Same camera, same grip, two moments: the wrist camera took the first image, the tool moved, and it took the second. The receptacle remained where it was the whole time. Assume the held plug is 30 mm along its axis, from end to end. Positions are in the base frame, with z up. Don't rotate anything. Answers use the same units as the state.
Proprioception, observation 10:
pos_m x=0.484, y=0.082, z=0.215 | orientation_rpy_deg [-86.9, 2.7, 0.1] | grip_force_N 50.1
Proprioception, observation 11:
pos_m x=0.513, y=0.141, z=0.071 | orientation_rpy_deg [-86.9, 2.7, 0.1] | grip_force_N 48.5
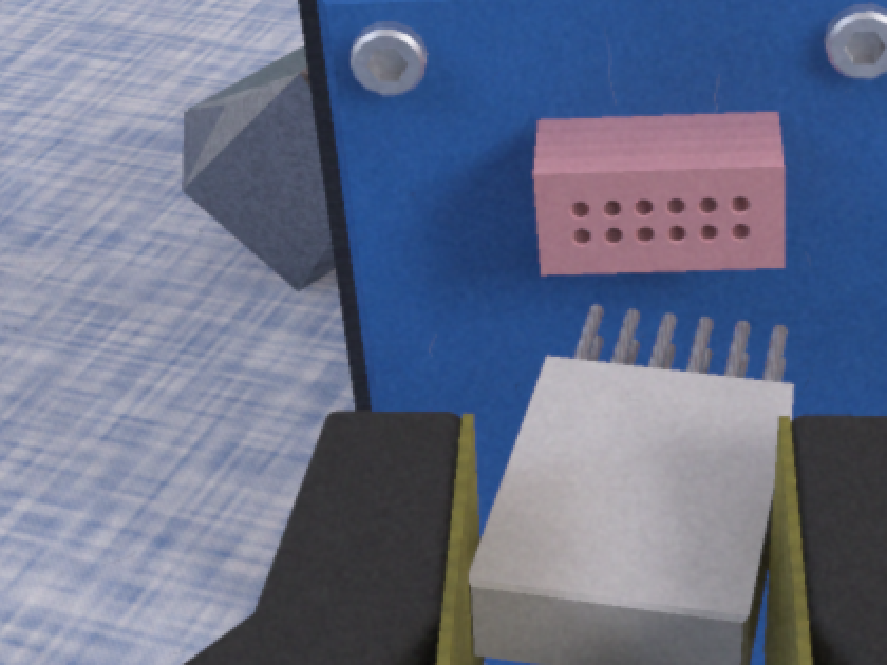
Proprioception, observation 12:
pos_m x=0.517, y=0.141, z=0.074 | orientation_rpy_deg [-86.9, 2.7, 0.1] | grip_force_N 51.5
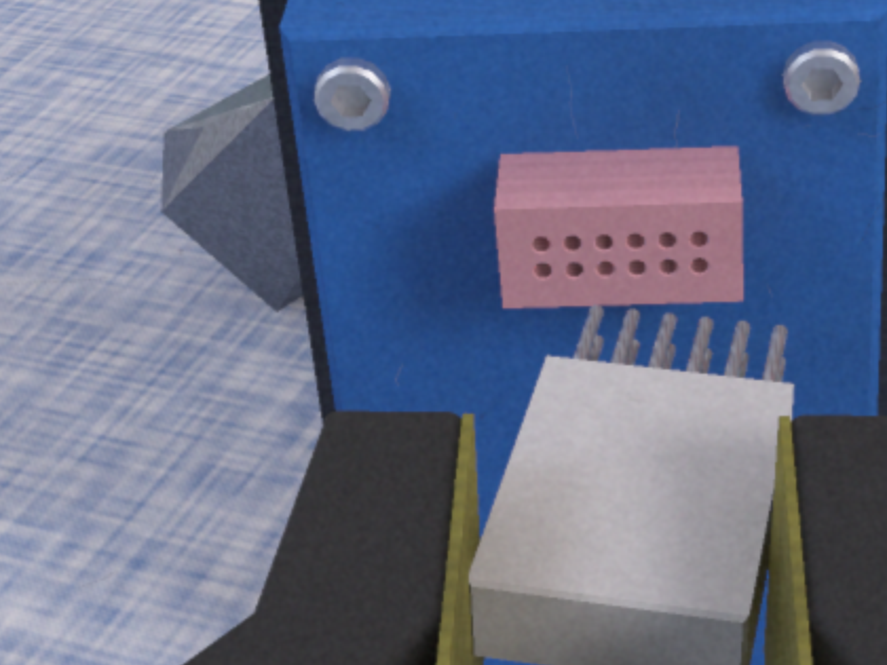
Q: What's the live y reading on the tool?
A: 0.141
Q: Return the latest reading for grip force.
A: 51.5 N
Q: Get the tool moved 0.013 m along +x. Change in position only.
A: x=0.013, y=0.000, z=0.000
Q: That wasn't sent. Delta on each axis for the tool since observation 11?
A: x=0.004, y=0.000, z=0.003
